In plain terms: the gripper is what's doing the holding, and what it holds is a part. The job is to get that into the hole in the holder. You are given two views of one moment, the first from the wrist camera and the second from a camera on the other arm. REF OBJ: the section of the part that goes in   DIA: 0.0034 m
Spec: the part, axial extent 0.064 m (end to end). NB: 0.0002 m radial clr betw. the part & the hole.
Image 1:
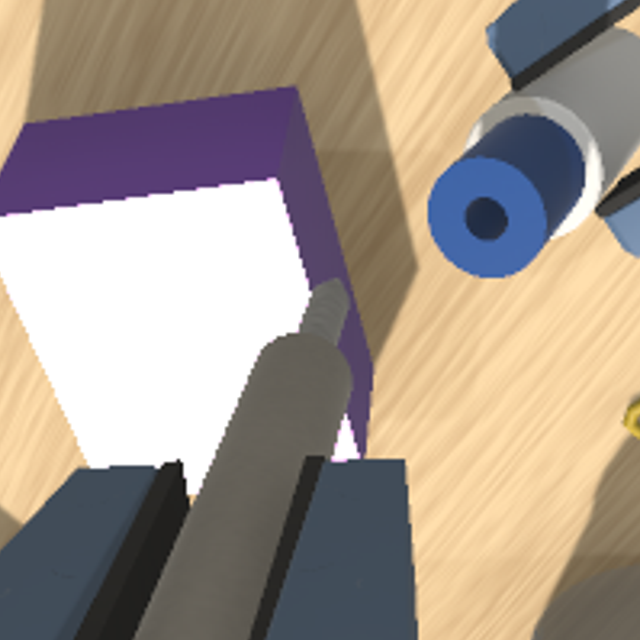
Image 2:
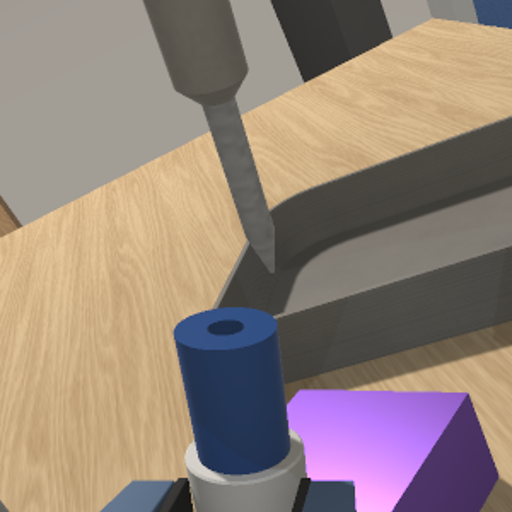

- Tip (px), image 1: (336, 280)
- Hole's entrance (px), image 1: (486, 219)
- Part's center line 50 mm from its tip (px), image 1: (233, 575)
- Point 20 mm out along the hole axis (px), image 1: (407, 303)
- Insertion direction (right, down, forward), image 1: [0.24, -0.47, 0.85]
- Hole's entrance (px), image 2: (225, 327)
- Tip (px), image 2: (272, 272)
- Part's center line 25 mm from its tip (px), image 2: (198, 37)
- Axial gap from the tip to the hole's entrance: 0.2 mm
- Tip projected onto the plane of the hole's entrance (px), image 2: (272, 273)
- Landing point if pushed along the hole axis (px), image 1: (337, 280)

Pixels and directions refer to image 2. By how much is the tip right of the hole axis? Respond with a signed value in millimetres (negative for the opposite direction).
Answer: +5.8

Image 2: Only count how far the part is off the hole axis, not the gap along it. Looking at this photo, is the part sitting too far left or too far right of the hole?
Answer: It's sitting too far right.

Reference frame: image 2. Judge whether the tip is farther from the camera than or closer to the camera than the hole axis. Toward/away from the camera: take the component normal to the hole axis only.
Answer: Farther

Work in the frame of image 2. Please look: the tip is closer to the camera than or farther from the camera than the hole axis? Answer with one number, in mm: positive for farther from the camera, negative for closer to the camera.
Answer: +14.2

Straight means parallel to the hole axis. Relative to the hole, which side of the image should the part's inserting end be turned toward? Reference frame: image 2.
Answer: Left

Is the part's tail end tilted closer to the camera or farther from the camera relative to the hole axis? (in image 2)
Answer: Closer

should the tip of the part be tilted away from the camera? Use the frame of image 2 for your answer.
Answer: no

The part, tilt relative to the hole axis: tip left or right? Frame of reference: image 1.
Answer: Left

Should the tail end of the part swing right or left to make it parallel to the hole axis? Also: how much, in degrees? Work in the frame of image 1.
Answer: Left, 15°
